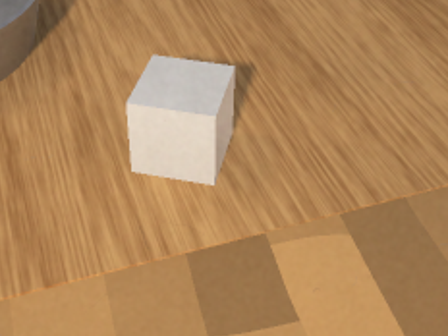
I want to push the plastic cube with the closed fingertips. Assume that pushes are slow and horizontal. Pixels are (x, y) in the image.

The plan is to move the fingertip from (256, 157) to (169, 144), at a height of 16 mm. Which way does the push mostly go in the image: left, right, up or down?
left

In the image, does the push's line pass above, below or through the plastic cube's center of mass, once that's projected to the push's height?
Below it

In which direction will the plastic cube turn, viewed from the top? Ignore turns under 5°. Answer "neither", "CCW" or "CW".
CW
